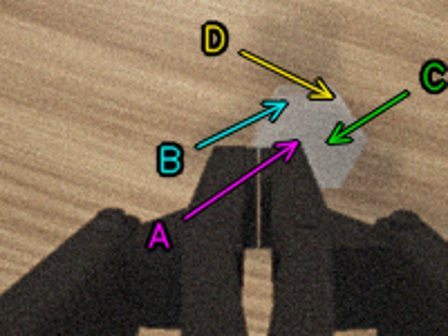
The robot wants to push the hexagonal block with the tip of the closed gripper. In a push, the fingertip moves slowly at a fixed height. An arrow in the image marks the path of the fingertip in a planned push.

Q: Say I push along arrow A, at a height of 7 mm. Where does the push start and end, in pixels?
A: From [185, 218] to [296, 143]

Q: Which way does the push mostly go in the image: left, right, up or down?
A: right

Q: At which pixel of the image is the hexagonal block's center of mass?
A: [308, 136]

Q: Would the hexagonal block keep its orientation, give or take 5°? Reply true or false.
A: true
